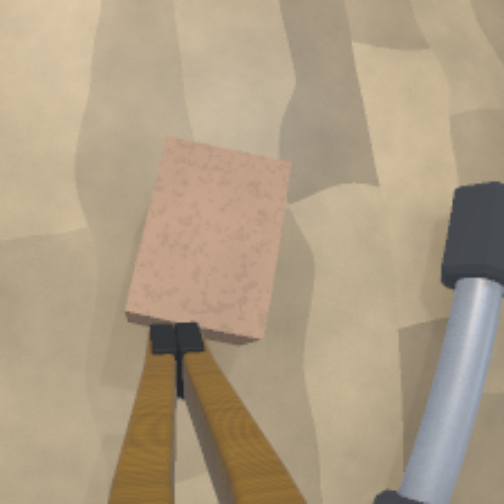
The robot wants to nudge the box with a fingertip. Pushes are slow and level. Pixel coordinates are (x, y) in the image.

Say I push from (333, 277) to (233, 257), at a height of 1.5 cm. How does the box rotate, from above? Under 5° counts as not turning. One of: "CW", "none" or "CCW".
none
